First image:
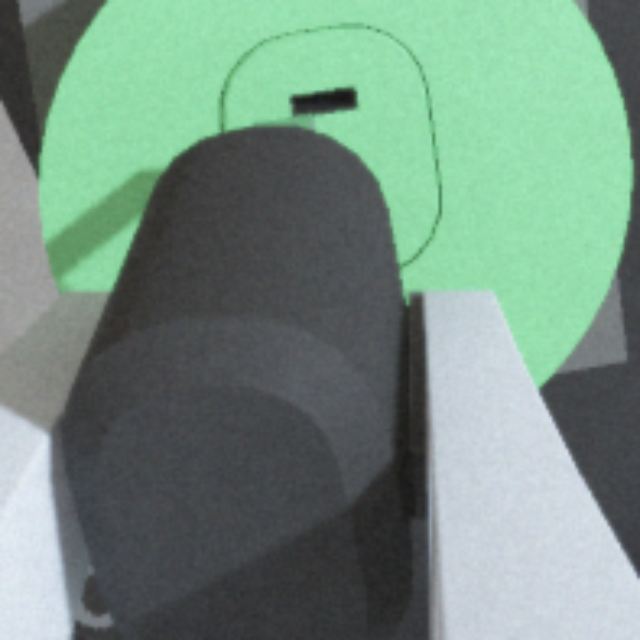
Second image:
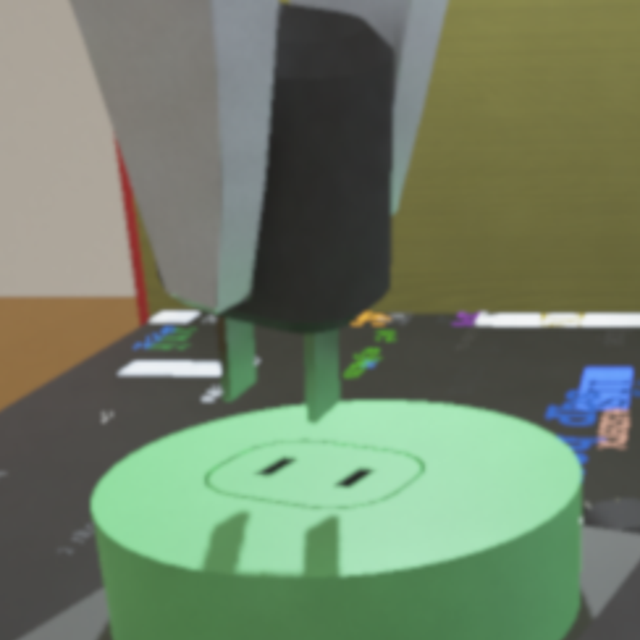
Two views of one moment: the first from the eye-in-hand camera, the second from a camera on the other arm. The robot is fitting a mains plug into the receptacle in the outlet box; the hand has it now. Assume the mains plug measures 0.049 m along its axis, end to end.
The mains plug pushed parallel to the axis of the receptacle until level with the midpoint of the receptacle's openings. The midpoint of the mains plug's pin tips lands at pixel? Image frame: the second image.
(288, 481)
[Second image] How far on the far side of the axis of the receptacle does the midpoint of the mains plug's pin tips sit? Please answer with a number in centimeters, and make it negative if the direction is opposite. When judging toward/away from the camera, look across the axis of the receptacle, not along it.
-0.28
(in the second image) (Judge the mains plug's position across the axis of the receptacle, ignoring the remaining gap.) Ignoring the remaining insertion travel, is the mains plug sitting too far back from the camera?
No.
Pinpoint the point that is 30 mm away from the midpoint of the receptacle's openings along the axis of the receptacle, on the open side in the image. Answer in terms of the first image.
(362, 254)
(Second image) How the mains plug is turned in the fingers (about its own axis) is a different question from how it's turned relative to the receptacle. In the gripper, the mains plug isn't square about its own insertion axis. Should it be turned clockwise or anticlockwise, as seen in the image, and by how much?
clockwise, 8°
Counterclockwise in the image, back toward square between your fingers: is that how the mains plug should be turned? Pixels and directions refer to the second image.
No
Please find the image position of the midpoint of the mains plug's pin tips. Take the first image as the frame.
(295, 180)
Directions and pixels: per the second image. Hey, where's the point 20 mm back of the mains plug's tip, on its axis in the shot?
(274, 262)
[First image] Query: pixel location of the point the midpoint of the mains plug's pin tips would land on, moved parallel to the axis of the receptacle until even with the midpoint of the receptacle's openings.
(289, 150)
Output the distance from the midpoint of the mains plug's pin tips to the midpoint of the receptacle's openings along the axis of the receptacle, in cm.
1.12
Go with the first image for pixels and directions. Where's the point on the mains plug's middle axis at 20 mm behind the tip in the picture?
(276, 290)
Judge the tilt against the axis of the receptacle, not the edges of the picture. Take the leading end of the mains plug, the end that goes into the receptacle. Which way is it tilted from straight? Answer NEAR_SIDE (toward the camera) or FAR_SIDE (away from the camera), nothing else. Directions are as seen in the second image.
FAR_SIDE
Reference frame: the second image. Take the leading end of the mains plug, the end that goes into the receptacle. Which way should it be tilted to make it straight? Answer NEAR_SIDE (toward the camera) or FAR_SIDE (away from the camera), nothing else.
NEAR_SIDE
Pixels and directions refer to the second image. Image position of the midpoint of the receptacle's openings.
(315, 471)
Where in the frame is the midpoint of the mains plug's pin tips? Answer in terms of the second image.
(280, 402)
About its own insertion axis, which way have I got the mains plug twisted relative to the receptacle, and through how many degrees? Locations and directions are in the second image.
Counterclockwise, through 3 degrees.
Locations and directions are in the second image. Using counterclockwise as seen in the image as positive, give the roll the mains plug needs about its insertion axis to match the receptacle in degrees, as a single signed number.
-3
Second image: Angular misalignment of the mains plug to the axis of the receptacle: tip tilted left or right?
left
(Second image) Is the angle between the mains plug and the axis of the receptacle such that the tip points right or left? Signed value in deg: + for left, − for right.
3
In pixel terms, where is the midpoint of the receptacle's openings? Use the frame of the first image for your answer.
(331, 157)
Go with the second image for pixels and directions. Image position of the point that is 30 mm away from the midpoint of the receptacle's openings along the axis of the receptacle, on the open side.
(297, 255)
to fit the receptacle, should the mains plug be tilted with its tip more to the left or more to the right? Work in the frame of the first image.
left
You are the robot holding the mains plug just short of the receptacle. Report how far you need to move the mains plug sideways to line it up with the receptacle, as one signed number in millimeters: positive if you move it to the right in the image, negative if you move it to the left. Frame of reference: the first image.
+4.3 mm
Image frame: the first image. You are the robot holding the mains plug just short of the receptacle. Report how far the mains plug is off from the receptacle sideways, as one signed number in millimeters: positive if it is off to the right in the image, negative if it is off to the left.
-4.3 mm
